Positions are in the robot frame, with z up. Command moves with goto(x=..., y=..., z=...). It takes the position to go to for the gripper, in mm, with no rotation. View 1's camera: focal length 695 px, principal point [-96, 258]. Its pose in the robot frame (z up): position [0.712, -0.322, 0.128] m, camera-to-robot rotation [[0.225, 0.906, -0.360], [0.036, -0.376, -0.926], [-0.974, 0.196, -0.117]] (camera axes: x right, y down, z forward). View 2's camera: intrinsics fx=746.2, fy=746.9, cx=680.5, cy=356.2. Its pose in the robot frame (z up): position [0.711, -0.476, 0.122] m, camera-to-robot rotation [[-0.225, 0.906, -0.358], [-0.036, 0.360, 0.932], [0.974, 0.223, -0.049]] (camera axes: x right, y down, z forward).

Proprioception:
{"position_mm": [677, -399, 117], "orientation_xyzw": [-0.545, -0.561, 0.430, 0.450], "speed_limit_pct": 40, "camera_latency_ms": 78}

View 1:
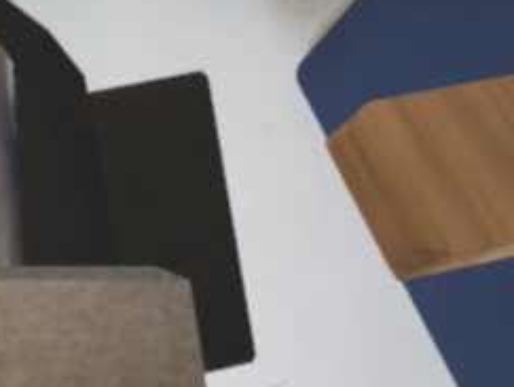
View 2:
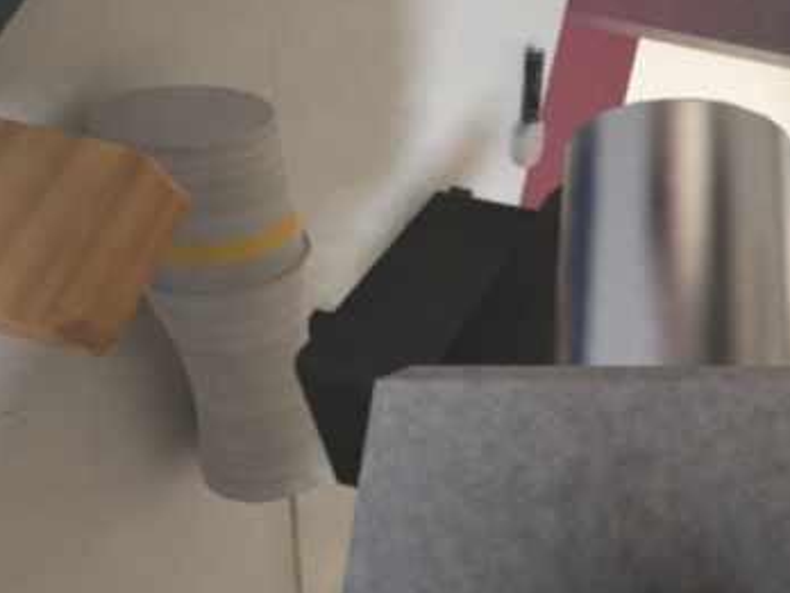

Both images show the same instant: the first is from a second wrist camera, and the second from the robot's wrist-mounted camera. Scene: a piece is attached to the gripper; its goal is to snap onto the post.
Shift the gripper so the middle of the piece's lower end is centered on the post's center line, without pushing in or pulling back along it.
goto(x=677, y=-404, z=117)
